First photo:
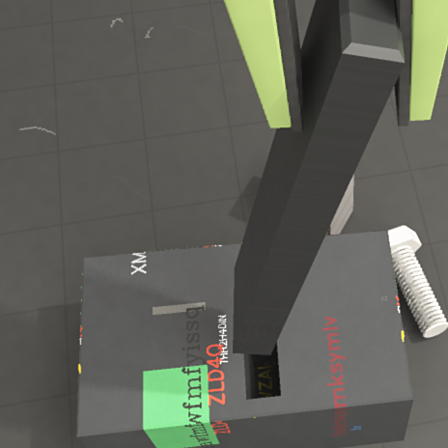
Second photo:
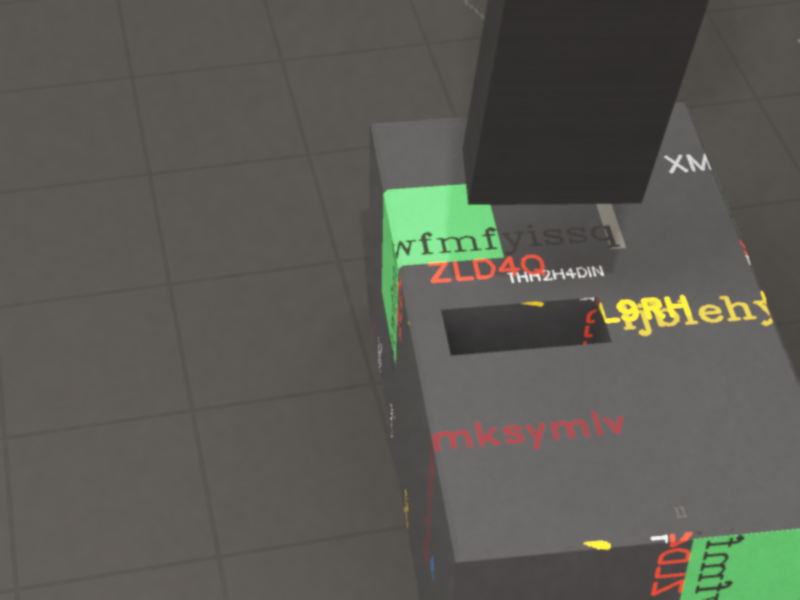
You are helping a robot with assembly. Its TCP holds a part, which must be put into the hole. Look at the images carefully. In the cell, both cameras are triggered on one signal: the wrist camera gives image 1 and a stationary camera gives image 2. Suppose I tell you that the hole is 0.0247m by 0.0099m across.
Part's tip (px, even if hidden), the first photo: (251, 312)
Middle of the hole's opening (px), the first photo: (261, 357)
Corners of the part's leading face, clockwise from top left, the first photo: (238, 274), (265, 276), (265, 352), (236, 350)
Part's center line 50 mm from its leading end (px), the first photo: (288, 212)
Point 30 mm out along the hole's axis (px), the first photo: (251, 315)
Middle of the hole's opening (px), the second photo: (525, 325)
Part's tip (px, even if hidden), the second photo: (550, 180)
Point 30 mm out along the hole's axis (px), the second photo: (541, 176)
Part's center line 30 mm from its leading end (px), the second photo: (584, 44)
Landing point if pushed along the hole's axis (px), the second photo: (534, 324)
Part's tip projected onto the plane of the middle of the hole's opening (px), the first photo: (260, 352)
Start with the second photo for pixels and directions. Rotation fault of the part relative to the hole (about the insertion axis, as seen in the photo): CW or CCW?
CW
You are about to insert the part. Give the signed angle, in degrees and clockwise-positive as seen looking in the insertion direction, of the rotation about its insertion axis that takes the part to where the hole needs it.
-3.7°
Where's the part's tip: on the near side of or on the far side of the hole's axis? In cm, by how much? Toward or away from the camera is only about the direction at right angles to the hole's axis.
Far side, 0.04 cm
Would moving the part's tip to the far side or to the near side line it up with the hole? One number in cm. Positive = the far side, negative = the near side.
-0.04
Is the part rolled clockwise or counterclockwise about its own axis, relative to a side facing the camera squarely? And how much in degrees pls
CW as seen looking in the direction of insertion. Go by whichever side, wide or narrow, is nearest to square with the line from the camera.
Counterclockwise, 17.3°
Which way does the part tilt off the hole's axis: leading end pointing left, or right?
Left
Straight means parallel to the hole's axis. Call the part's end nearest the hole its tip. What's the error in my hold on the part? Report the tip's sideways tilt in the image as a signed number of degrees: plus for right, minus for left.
-4.5°
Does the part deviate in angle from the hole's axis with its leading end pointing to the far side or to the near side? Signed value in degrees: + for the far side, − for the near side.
+13.7
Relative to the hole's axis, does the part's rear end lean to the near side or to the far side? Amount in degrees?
Near side, 13.7°
